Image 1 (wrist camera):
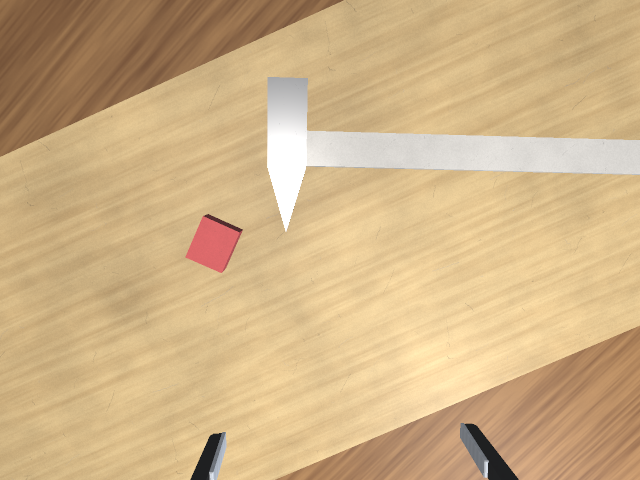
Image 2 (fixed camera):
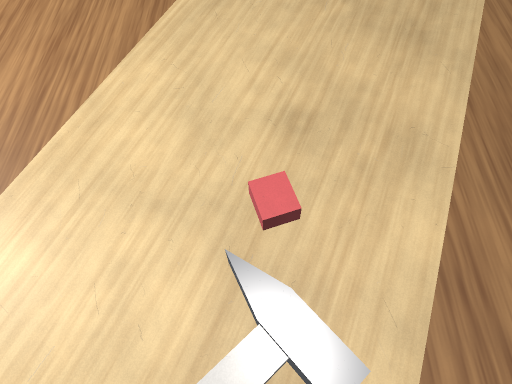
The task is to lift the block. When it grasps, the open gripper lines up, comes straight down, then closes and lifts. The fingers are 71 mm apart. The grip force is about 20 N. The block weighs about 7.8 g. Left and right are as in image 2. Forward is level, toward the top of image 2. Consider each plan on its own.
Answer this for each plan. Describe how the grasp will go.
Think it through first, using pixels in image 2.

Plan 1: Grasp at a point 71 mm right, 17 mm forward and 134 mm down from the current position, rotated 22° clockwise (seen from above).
Open fingertips: [211, 222] and [322, 181]
Their height above the table: 8 mm
Way in: clear.
The fingers overlap it by 6 mm from their tips.
Width at the pads: 23 mm
Once gripped, the pads press on it head-on.
Weight: about 7.8 g
Center of mass: [274, 200], 0 mm horizontally from the middle of where it's gripped
The pads can hold that.
Answer: It's held firmly, and lifts cleanly.

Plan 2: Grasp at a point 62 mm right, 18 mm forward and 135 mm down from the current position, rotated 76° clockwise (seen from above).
Open fingertips: [205, 175] and [307, 228]
Their height above the table: 7 mm
Way in: clear.
The fingers overlap it by 7 mm from their tips.
They only catch its edge, so the first finger pushes it aside.
Answer: A finger catches its edge, and pushes it aside.
